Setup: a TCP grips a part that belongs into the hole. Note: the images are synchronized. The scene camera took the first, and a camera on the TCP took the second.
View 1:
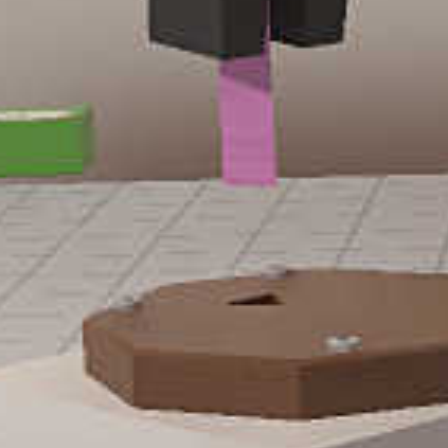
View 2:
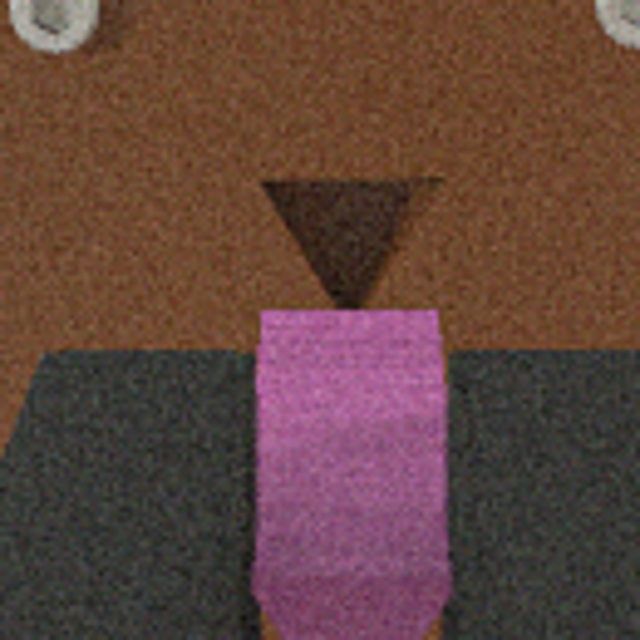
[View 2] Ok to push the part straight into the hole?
Yes. It's lined up and straight, so slide it straight in.

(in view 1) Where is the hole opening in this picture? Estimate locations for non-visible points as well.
[260, 300]

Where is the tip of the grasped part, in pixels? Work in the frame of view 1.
[255, 183]

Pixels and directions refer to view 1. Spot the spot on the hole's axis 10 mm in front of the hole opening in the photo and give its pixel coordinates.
[257, 249]

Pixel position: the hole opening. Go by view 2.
[351, 230]

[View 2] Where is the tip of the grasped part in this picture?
[349, 356]

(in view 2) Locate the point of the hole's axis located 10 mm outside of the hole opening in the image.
[351, 281]

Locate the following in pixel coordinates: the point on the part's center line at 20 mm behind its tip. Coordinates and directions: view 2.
[350, 494]

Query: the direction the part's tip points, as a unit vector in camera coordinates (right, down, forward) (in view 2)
[0.05, -0.44, 0.90]

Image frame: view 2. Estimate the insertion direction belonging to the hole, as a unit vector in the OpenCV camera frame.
[0.05, -0.44, 0.90]

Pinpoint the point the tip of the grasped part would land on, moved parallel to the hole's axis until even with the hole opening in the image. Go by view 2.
[349, 233]

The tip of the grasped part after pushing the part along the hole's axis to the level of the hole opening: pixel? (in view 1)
[260, 301]
